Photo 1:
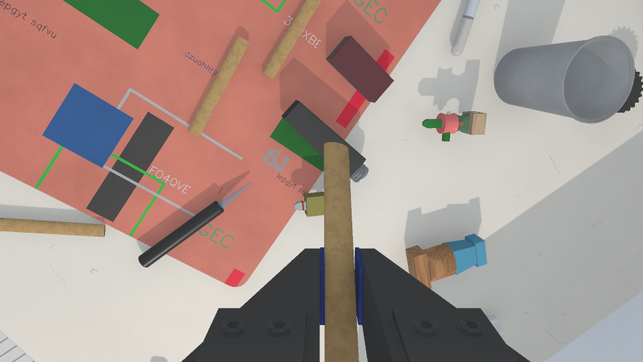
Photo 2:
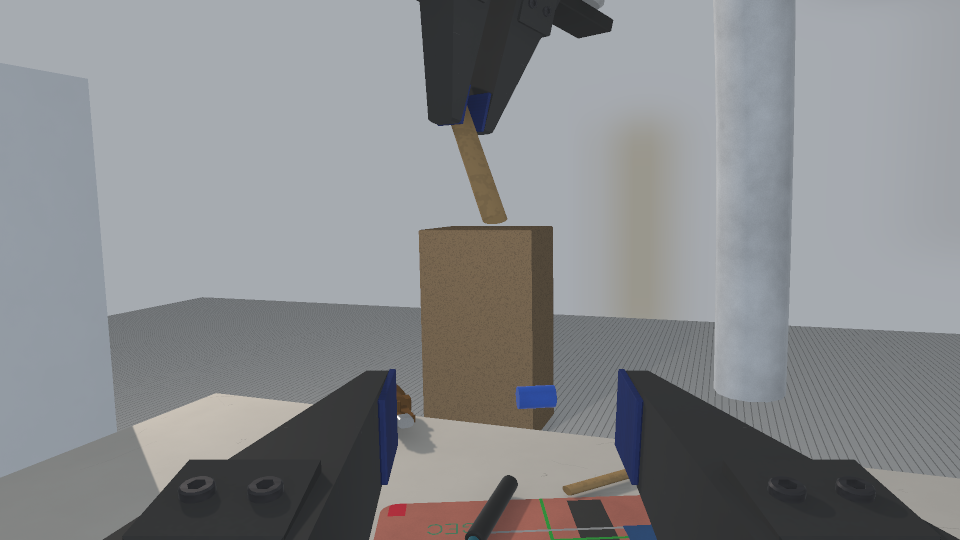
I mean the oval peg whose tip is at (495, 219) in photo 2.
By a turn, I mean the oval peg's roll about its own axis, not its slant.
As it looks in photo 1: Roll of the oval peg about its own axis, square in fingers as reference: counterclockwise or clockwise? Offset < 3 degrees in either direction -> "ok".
Clockwise
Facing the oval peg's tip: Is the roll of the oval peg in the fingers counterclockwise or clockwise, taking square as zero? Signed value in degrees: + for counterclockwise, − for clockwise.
21.0
